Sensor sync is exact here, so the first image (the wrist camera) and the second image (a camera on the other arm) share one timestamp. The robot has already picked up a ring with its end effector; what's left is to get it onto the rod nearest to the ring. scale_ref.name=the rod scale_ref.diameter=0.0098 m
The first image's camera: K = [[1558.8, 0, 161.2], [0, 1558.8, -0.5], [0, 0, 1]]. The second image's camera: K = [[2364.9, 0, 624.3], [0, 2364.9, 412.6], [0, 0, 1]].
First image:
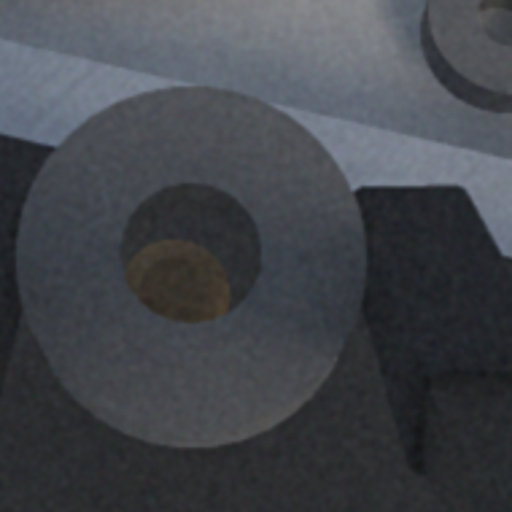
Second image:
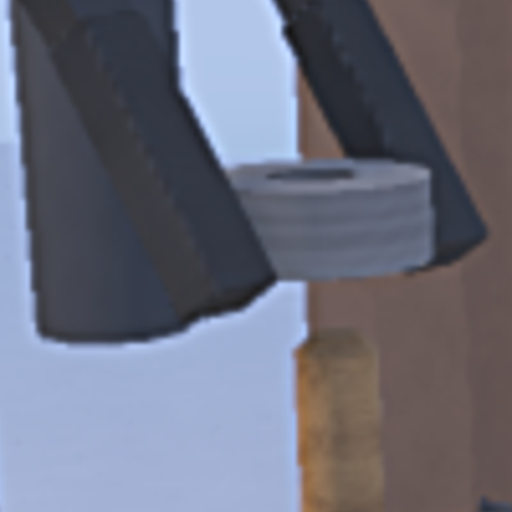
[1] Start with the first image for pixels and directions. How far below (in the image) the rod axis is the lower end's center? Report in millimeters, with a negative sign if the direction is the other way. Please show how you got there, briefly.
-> Lower end at [191, 279], rod at [173, 289]
Gap along the axis ≈ 8.6 mm
Pushed straight on, it lands at [190, 300]
Its miss has a component of 11.2 px down in the image
Scale that way ≈ 11.52 px/mm
Offset = 11.2 / 11.52 = 1.0 mm
=> 1.0
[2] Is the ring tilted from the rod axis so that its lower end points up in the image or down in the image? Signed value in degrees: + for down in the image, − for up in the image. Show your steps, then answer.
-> Lower end at [191, 279]
10 mm back along its center line: [190, 251]
If it were straight, that would be at [192, 251]
The difference has a component of 0.1 px up in the image
At about 13.09 px/mm, that's 0.1 / 13.09 = 0.0 mm
Its tail end leans asin(0.0 / 10) = 0° that way
=> 0
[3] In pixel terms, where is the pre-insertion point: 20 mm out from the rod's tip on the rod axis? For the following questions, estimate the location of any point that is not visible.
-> [173, 234]
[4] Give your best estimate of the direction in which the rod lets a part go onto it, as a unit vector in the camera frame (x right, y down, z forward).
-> [0.01, 0.38, 0.93]
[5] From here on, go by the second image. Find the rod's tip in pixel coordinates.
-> [334, 333]
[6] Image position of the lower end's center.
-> [316, 260]
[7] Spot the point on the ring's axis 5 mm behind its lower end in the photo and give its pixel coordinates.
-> [315, 217]
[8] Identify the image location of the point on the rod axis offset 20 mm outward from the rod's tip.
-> [327, 161]
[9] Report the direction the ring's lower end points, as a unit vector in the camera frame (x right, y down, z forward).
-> [0.01, 0.97, 0.24]
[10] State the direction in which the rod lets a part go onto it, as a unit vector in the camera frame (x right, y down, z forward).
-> [0.01, 0.97, 0.24]
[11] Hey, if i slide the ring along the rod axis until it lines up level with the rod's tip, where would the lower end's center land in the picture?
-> [320, 334]
